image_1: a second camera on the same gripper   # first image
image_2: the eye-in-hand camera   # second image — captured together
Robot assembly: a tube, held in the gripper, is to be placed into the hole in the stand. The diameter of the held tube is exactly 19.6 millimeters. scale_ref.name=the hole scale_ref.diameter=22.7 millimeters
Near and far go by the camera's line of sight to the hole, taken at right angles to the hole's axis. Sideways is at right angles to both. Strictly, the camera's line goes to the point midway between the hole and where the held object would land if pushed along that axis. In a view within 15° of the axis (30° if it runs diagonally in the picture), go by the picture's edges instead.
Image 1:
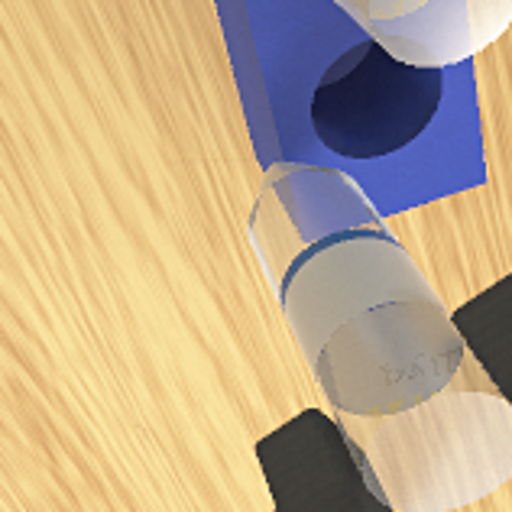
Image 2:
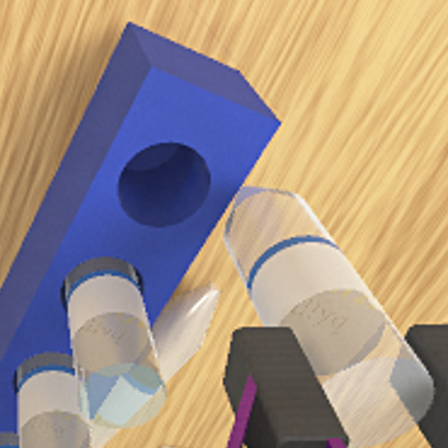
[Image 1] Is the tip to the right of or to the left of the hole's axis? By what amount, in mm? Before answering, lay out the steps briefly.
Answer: Tip at [279, 173], hole at [376, 99]
Gap along the axis ≈ 1.8 mm
Pushed straight in, it lands at [276, 168]
Its miss has a component of 121.6 px left
Scale that way ≈ 6.0 px/mm
Offset = 121.6 / 6.0 = 20.3 mm
Answer: 20.3 mm left
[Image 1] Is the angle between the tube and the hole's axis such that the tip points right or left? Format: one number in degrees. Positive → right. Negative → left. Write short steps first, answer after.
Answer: Tip at [279, 173]
50 mm back along its center line: [371, 331]
If it were straight, that would be at [371, 331]
The difference has a component of 0.0 px left
At about 7.44 px/mm, that's 0.0 / 7.44 = 0.0 mm
Its tail end leans asin(0.0 / 50) = 0° that way
Answer: 0
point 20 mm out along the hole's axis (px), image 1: [419, 148]
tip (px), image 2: [247, 194]
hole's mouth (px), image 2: [163, 186]
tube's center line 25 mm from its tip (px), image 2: [277, 245]
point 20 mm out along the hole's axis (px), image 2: [179, 225]
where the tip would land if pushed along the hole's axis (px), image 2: [245, 191]
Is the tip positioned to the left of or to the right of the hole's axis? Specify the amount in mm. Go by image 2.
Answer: 16.7 mm right
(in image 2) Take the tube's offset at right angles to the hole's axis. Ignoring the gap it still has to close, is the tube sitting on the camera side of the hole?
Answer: No
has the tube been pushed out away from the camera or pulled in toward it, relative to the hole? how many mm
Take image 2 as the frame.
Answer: pushed out away from the camera, 11.5 mm
